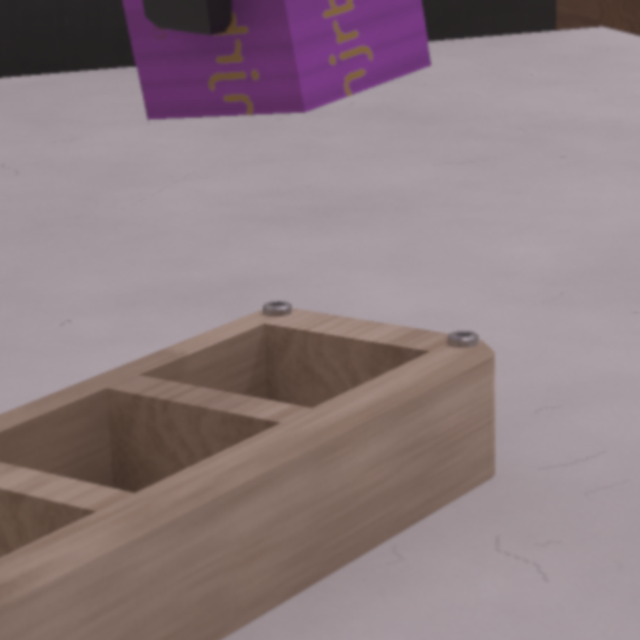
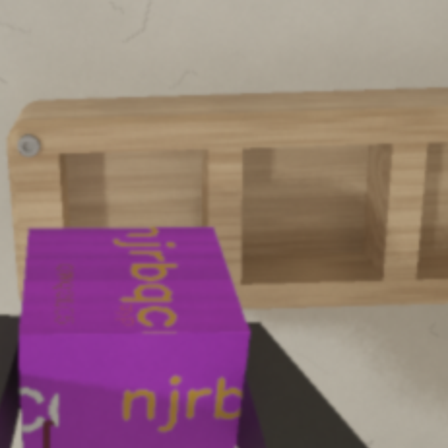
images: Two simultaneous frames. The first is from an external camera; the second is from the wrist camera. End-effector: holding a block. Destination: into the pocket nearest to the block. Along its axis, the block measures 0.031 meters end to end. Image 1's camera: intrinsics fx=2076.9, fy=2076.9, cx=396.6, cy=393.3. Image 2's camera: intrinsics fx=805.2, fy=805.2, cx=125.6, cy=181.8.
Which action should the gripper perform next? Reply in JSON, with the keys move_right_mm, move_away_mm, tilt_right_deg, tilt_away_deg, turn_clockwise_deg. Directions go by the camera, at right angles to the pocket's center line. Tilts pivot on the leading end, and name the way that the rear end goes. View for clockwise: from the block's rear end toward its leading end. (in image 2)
{"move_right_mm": 3.4, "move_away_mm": 0.1, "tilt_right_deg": -4, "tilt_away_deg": -8, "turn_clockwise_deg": -4}
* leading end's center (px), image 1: (290, 92)
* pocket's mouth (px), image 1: (286, 362)
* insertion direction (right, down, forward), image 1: [0.02, 0.95, 0.31]
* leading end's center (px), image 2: (119, 305)
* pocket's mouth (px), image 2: (135, 221)
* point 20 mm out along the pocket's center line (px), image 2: (136, 255)
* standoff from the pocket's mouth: 44 mm
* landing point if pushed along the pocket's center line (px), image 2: (121, 220)
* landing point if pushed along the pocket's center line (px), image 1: (299, 357)
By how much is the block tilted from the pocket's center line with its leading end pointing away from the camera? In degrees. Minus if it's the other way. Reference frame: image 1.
-1
